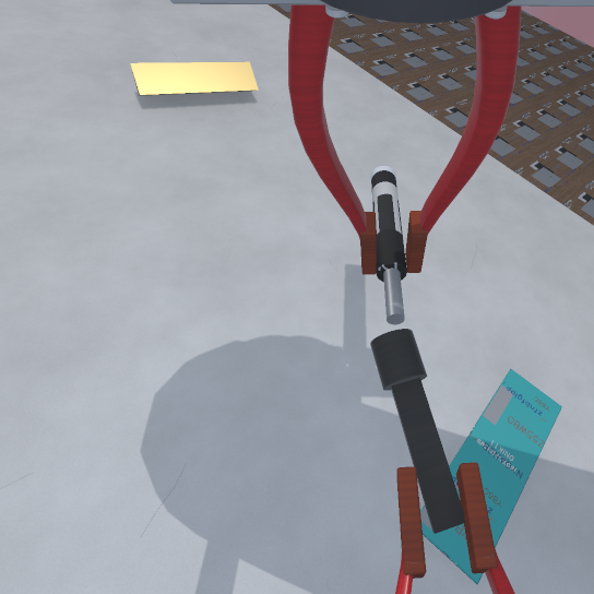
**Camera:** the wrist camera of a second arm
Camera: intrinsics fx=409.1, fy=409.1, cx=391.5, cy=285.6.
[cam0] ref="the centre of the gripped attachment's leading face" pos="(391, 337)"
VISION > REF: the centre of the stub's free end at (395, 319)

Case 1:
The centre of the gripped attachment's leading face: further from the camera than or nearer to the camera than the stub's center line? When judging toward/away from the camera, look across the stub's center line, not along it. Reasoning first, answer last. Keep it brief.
Leading end at (391, 337), stub at (395, 319)
Gap along the axis ≈ 10.8 mm
Pushed straight on, it lands at (389, 317)
Its miss has a component of 2.4 px nearer to the camera
Scale that way ≈ 1.3 px/mm
Offset = 2.4 / 1.3 = 1.8 mm
So: nearer
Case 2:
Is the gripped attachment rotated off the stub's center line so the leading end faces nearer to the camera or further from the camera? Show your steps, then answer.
If it were straight, the gripped attachment would be seen about 56° from end-on
It's seen about 74° from end-on
Its tail end leans 74 - 56 = 18° further from the camera, so its leading end points nearer to the camera
So: nearer
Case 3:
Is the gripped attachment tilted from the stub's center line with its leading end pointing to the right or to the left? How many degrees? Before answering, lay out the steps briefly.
Leading end at (391, 337)
50 mm back along its center line: (427, 456)
If it were straight, that would be at (400, 454)
The difference has a component of 28.5 px to the right
At about 2.67 px/mm, that's 28.5 / 2.67 = 10.7 mm
Its tail end leans asin(10.7 / 50) = 12° that way, so its leading end points to the left
So: 12° left
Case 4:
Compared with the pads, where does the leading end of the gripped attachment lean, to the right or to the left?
left
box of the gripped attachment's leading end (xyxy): [370, 328, 412, 345]
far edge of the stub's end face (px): (396, 324)
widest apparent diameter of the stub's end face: 18 px
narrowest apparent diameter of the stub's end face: 11 px
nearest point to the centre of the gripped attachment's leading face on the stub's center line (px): (397, 339)
